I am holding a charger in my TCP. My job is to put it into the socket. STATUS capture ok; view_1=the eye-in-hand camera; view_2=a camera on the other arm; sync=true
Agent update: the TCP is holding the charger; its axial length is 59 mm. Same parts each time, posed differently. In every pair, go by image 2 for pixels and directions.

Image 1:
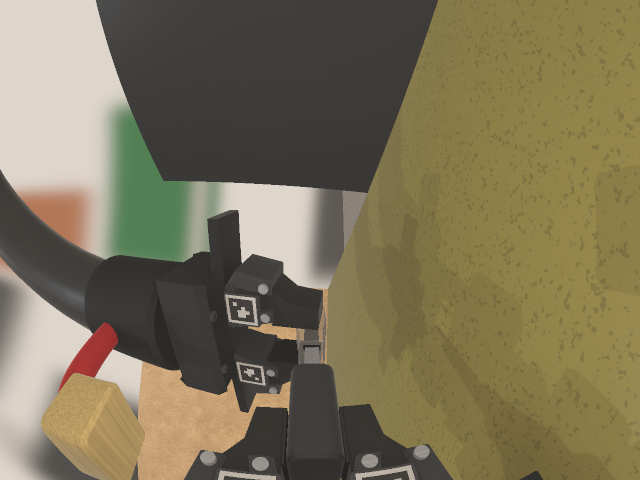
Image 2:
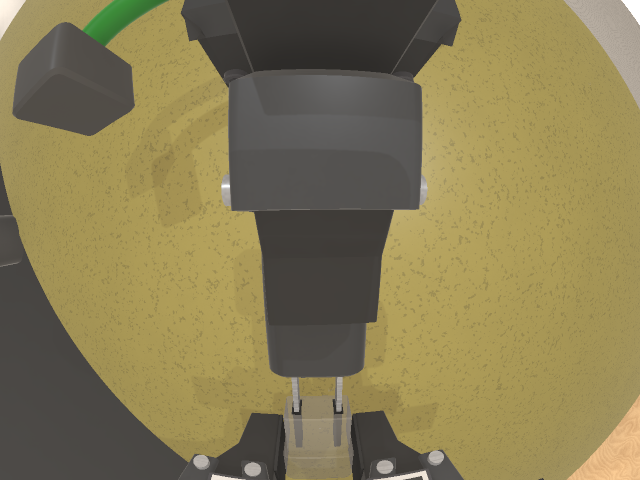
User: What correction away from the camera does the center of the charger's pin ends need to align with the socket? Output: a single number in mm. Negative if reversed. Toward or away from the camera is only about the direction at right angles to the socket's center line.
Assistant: 0.0

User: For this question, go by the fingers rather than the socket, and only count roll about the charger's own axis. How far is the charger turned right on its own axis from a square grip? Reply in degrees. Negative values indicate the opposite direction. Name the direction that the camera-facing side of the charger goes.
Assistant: -1

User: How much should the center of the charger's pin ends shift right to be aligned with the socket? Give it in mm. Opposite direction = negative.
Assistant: -0.1

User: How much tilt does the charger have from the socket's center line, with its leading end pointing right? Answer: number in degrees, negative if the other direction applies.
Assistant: 0

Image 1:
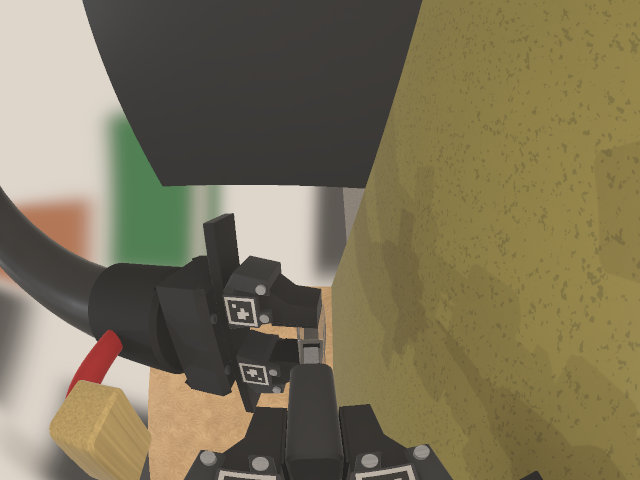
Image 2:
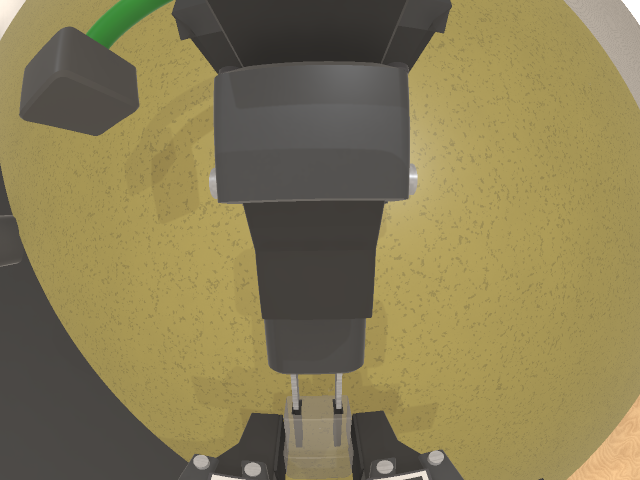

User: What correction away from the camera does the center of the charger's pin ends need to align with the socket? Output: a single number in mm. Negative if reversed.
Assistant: 0.3

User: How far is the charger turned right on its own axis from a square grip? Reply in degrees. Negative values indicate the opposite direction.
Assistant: 1

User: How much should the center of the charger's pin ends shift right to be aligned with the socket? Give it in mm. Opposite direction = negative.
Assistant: 0.0

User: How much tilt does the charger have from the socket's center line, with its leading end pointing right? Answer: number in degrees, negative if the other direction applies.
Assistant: 0
